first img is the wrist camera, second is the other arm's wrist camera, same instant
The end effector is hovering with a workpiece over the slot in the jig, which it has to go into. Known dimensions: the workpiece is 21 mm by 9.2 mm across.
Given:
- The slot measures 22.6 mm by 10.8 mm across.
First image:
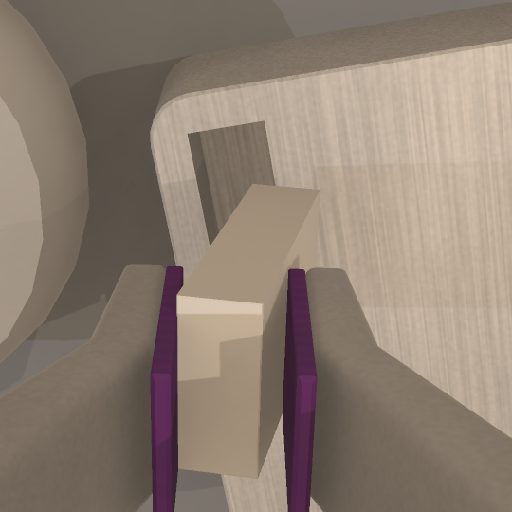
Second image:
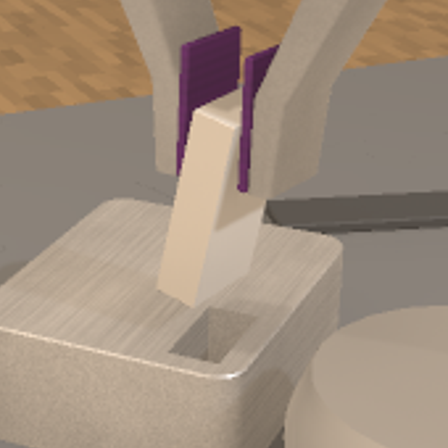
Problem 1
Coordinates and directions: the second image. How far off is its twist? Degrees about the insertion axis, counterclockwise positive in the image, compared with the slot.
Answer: -11
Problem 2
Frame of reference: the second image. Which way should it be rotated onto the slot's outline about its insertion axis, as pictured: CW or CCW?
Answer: CCW
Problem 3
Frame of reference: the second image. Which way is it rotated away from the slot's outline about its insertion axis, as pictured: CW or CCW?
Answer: CW
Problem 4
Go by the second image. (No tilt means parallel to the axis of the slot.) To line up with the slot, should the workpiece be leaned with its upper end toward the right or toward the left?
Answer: Its upper end should be leaned toward the left.
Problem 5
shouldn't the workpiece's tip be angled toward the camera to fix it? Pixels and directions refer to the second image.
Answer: yes
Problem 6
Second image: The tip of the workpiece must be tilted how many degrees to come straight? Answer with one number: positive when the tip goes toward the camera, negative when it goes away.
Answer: +6°
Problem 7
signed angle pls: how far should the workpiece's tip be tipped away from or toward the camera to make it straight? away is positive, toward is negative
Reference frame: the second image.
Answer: -6°
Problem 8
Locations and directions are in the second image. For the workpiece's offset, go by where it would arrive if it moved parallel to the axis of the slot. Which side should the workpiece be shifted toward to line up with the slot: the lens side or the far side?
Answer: the lens side
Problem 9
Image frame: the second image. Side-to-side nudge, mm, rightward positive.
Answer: 2.6 mm
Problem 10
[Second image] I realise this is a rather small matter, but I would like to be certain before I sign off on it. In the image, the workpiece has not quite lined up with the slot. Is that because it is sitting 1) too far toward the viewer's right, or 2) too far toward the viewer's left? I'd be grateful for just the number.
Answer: 2
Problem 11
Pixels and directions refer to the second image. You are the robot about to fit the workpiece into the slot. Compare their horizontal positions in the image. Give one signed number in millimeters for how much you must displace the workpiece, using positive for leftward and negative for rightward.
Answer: -2.6 mm
